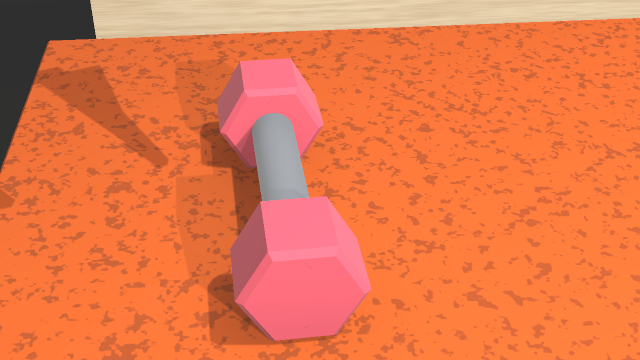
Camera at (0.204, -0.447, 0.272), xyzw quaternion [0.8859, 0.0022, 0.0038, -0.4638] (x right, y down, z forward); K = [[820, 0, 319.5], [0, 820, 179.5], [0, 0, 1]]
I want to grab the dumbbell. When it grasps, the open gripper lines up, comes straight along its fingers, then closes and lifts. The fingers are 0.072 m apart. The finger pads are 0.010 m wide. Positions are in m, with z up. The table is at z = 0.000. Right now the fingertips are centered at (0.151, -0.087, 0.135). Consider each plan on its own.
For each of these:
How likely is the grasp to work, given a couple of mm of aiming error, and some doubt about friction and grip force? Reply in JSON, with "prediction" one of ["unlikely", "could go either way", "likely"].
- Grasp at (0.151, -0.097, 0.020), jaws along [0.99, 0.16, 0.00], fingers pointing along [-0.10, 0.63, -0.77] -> {"prediction": "unlikely"}
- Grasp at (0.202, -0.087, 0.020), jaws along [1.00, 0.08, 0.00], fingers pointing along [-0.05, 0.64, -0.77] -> {"prediction": "likely"}
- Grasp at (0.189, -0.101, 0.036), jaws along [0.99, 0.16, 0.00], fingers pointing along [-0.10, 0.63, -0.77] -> {"prediction": "unlikely"}
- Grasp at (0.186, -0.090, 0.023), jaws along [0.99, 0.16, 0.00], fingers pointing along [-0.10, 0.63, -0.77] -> {"prediction": "likely"}
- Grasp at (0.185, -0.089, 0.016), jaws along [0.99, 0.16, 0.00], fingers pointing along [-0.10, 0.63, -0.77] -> {"prediction": "likely"}
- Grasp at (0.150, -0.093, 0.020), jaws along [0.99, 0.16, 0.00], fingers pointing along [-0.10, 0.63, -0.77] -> {"prediction": "unlikely"}
